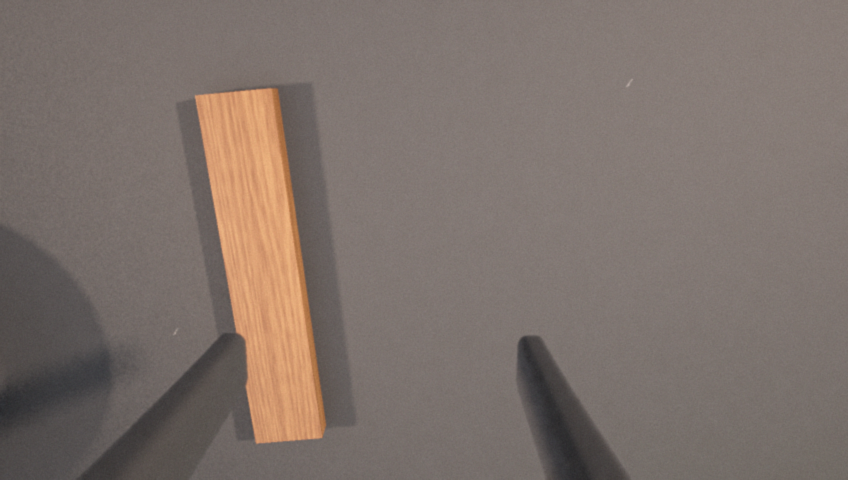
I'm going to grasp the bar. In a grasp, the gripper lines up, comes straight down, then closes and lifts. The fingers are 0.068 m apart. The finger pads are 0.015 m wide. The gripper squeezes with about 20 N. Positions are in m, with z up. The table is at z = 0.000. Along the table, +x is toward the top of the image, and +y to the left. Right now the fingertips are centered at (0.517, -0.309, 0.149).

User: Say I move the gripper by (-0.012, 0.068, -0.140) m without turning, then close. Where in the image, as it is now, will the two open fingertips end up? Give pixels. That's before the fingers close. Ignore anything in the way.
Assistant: (188, 258) and (330, 260)

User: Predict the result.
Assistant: It's held firmly, and lifts cleanly.
